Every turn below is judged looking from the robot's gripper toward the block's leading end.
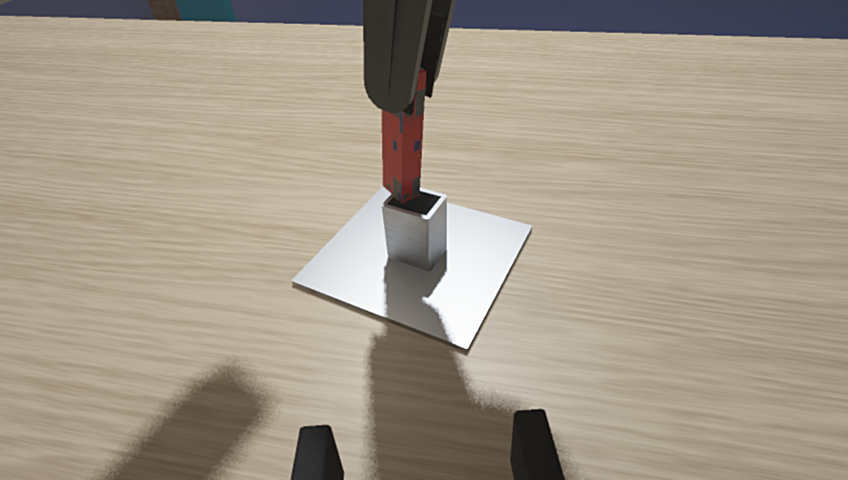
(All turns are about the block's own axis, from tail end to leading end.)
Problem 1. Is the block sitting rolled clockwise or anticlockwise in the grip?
clockwise
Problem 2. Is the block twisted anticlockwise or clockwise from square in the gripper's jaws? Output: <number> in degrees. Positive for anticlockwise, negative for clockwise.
-26
